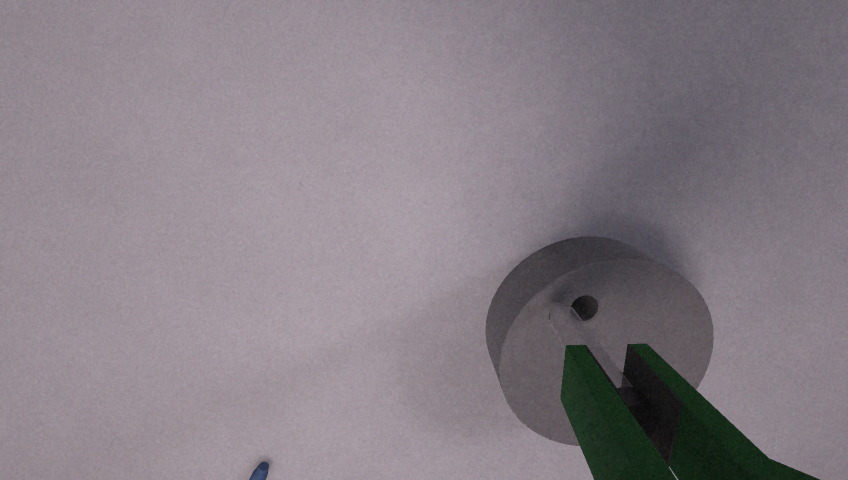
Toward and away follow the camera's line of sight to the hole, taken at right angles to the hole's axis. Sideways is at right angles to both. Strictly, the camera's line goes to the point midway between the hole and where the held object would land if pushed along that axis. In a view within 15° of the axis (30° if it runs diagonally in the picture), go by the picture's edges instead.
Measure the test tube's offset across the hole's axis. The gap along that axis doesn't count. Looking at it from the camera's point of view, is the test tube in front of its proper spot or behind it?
front
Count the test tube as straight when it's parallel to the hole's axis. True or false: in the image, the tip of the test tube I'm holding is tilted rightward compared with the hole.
True
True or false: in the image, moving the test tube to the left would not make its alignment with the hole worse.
False
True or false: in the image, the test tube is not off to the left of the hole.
False
